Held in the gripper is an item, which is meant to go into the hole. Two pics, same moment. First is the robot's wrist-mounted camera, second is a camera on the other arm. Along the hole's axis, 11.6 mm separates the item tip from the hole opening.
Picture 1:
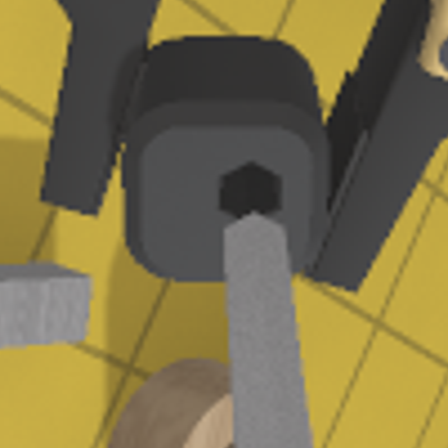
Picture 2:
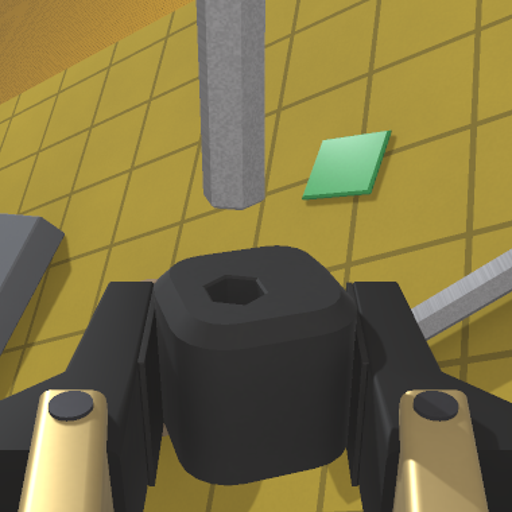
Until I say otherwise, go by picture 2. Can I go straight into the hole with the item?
Yes. It's lined up and straight, so guide it straight in.
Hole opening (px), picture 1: (249, 193)
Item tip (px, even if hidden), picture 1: (254, 240)
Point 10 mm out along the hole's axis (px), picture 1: (253, 234)
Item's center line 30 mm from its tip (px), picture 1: (268, 397)
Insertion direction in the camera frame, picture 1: [0.00, -0.52, 0.85]
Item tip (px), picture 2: (233, 200)
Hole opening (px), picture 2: (235, 289)
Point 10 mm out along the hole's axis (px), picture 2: (233, 212)
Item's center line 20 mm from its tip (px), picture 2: (230, 16)
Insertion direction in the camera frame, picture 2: [0.00, 0.85, 0.53]
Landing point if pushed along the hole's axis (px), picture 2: (235, 289)
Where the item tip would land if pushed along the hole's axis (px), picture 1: (249, 193)
